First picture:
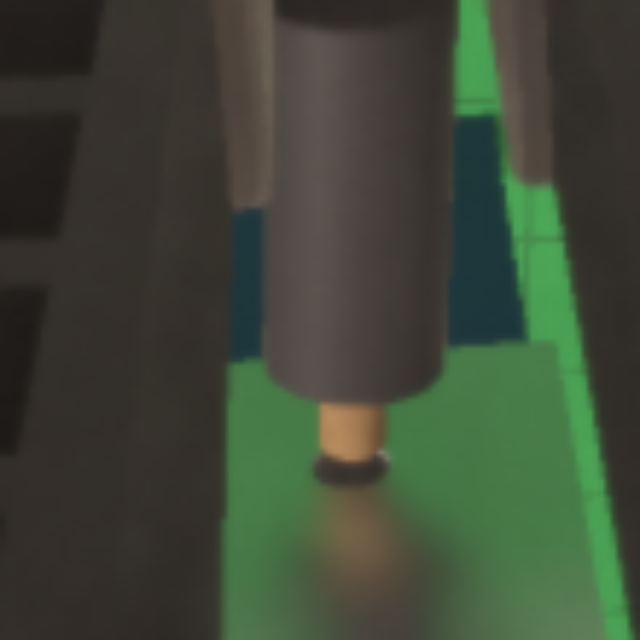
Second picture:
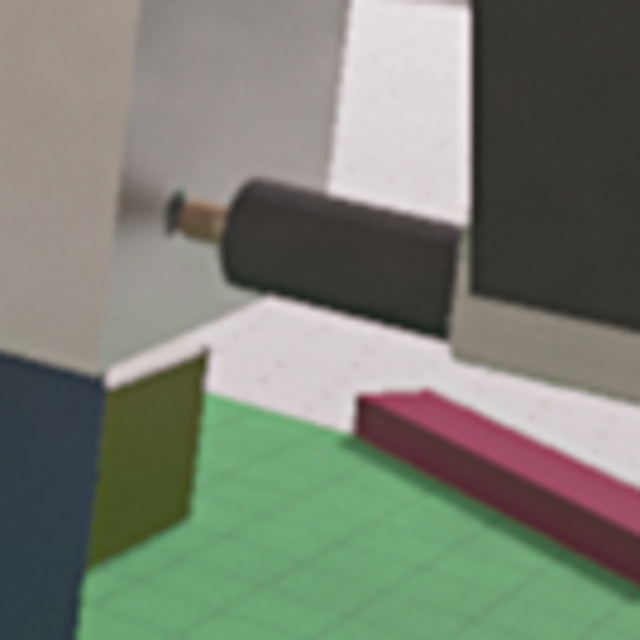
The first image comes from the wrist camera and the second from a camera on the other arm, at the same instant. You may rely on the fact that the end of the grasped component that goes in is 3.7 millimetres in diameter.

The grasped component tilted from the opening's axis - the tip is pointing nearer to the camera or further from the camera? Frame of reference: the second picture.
Further

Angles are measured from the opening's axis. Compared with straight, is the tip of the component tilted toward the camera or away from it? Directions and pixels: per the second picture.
The tip is tilted 5° away from the camera.
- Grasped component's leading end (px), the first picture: (352, 443)
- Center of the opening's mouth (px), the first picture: (350, 466)
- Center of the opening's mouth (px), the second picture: (175, 213)
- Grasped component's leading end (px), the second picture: (189, 218)
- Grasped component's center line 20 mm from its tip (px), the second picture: (404, 271)
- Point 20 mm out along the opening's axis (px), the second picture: (395, 262)
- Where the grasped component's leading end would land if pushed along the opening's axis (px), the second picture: (174, 215)
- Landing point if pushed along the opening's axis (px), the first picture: (354, 464)
